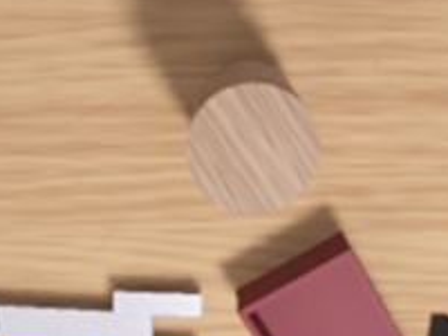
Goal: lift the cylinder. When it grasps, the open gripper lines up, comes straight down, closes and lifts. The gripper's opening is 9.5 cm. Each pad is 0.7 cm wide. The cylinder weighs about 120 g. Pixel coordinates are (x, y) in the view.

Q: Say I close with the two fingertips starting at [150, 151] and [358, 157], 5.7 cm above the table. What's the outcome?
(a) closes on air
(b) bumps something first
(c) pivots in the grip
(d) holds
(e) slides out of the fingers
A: d
